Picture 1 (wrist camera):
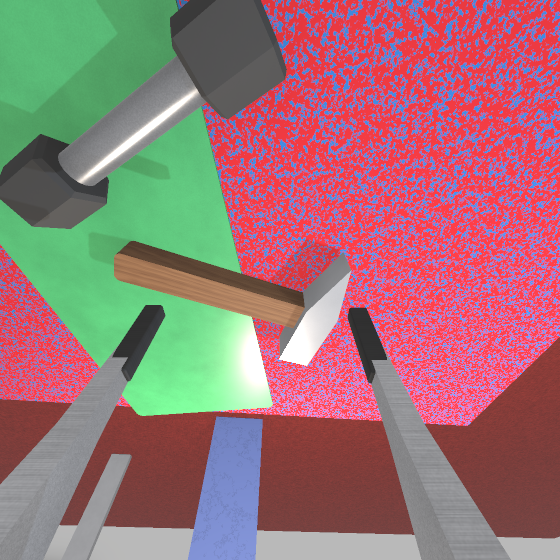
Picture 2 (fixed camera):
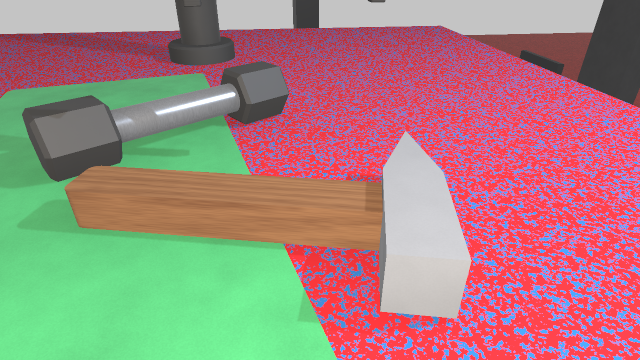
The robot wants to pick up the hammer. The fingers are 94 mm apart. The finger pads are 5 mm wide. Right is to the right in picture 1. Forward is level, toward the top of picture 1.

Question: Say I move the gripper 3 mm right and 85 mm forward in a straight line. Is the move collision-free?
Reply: Yes.
